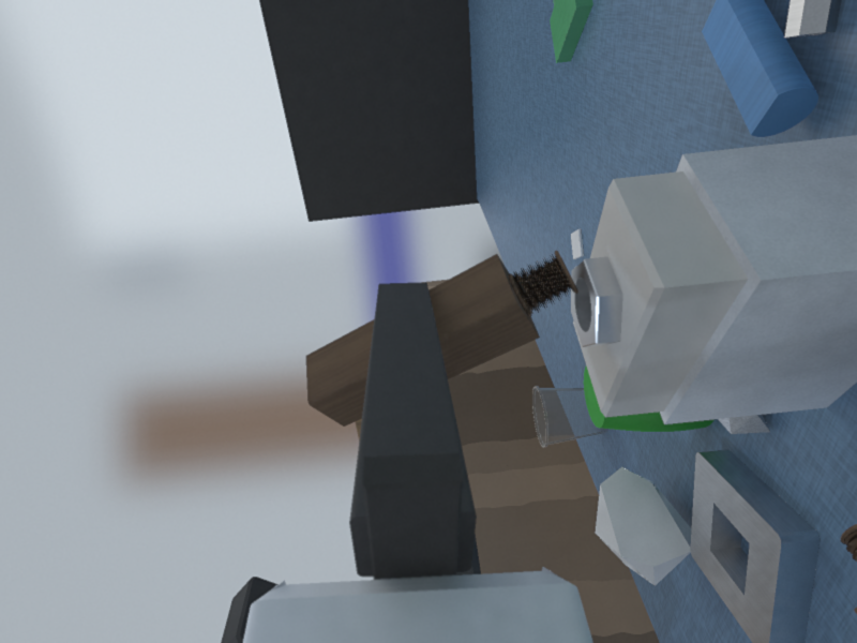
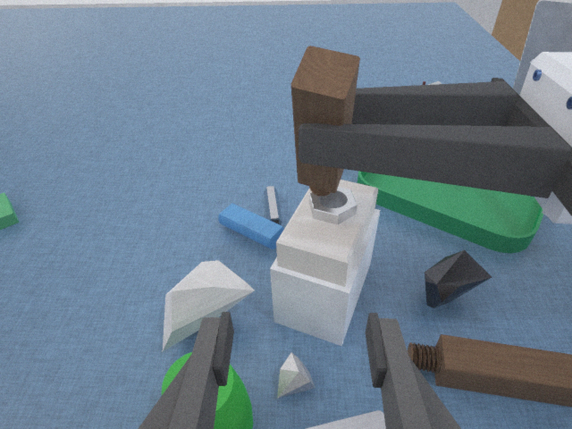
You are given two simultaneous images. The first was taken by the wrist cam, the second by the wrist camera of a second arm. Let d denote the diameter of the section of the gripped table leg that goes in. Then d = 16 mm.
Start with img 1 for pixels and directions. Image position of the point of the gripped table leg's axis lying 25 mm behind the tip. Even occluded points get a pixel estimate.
x=497, y=306
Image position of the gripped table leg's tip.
x=568, y=271
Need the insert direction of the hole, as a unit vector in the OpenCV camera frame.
[0.99, -0.11, -0.01]
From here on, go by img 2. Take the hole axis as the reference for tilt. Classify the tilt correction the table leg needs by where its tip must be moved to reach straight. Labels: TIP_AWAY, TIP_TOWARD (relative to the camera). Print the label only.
TIP_TOWARD
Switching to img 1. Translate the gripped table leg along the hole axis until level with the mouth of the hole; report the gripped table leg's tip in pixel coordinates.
x=578, y=270
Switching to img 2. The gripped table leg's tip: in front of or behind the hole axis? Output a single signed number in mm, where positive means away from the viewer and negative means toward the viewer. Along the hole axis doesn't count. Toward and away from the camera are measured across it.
8.5
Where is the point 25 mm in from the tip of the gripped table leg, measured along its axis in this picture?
x=322, y=164
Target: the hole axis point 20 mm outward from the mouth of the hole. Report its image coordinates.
x=334, y=171
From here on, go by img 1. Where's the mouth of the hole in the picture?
x=582, y=304
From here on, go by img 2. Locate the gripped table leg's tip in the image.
x=321, y=185
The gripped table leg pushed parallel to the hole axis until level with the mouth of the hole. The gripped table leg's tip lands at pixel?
x=321, y=189
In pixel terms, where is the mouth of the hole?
x=332, y=198
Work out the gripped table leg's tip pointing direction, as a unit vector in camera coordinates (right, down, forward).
[0.06, 0.38, 0.92]
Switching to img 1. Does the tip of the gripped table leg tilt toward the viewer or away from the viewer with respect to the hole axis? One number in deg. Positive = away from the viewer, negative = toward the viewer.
-14.9
